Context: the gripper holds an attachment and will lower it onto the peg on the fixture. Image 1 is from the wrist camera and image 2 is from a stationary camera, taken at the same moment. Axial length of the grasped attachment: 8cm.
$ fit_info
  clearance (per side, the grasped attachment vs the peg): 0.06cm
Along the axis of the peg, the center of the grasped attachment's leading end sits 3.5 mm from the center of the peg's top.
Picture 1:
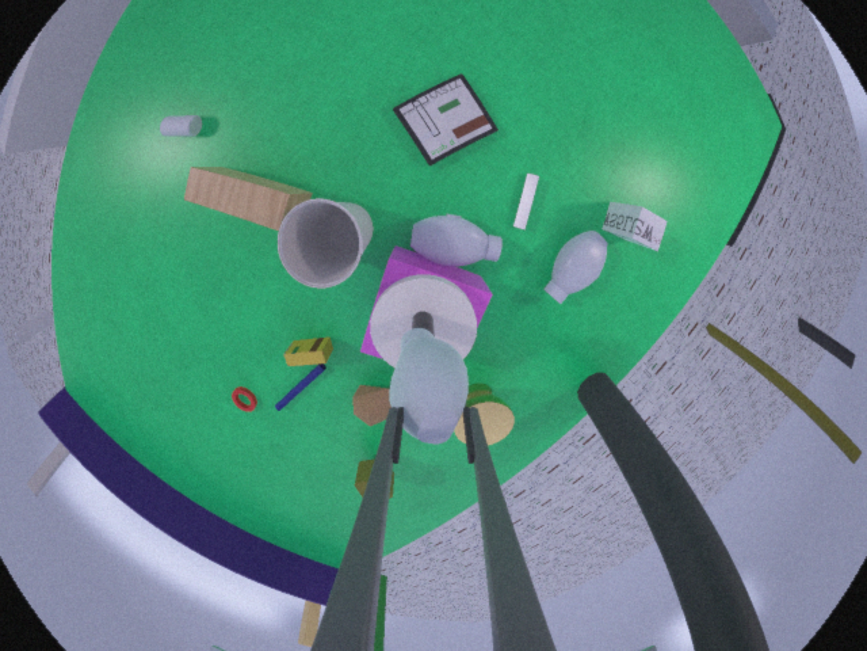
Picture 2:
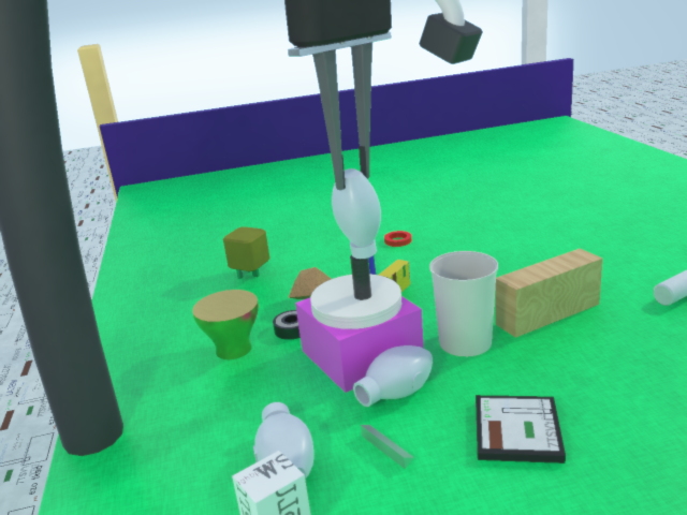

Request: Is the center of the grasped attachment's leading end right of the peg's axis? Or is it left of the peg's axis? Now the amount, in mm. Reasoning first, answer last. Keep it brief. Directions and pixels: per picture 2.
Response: Leading end at [364, 252], peg at [359, 256]
Gap along the axis ≈ 3.5 mm
Pushed straight on, it lands at [364, 255]
Its miss has a component of 5.4 px right
Scale that way ≈ 1.07 px/mm
Offset = 5.4 / 1.07 = 5.0 mm
So: Right, 5.0 mm
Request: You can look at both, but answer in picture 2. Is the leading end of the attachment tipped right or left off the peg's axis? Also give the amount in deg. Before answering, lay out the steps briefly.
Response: Leading end at [364, 252]
50 mm back along its center line: [355, 204]
If it were straight, that would be at [359, 201]
The difference has a component of 4.3 px left
At about 1.12 px/mm, that's 4.3 / 1.12 = 3.8 mm
Its back end leans asin(3.8 / 50) = 4° that way, so its leading end points right
So: Right, 4 deg
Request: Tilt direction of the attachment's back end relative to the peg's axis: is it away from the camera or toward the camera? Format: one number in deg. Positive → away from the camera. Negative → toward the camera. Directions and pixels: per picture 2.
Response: -5
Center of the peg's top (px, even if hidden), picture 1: [422, 346]
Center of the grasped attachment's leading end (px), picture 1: [417, 343]
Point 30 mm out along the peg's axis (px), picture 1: [422, 370]
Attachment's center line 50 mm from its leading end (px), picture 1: [428, 388]
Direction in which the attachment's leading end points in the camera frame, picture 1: [-0.15, -0.41, 0.90]
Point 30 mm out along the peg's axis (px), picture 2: [356, 226]
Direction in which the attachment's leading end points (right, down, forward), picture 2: [0.17, 0.85, 0.49]
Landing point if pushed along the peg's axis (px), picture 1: [417, 341]
